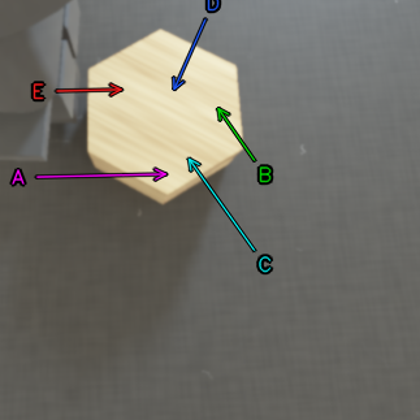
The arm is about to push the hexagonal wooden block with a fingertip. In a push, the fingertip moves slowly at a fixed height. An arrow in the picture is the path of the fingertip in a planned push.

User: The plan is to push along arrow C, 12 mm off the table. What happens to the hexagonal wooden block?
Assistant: It slides along with almost no turn.
